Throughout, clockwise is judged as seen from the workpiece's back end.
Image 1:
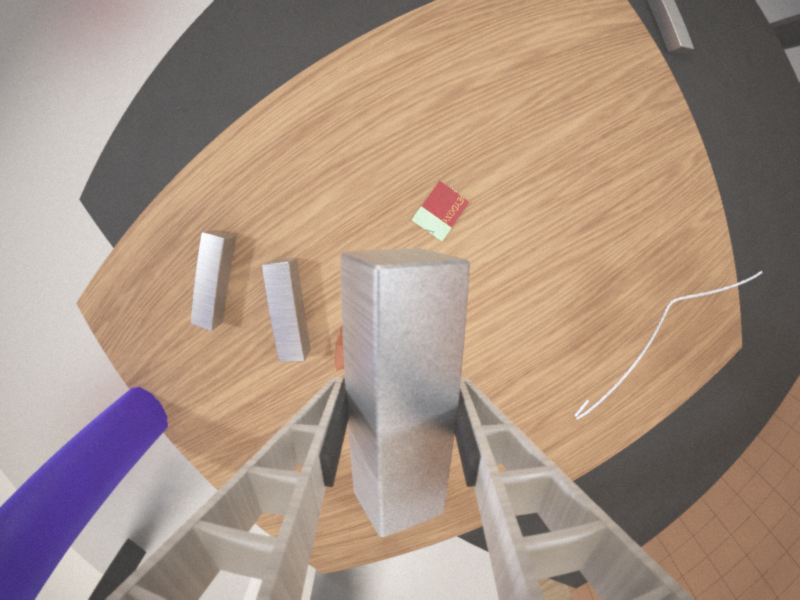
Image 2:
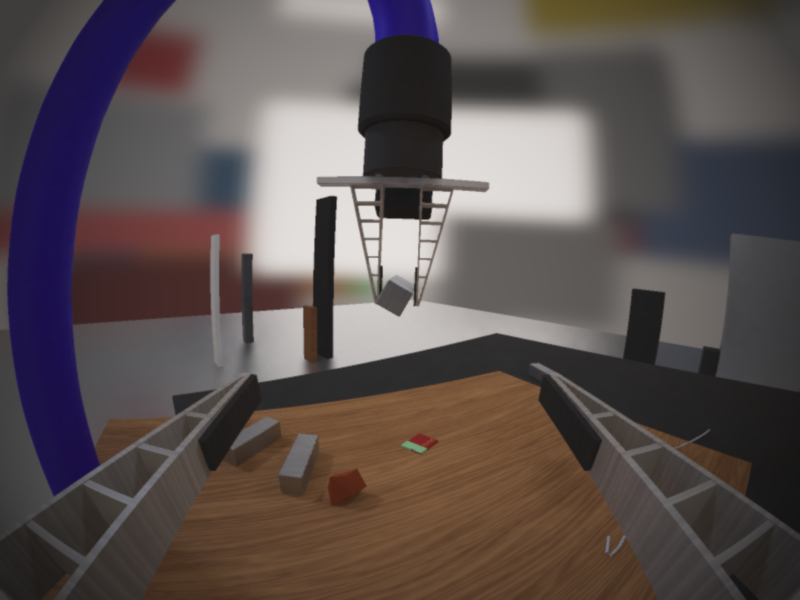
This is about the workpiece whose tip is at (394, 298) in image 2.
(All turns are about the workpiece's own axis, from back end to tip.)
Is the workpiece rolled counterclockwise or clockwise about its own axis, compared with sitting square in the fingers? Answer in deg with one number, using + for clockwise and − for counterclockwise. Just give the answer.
-27
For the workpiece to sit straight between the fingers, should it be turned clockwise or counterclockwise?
Clockwise
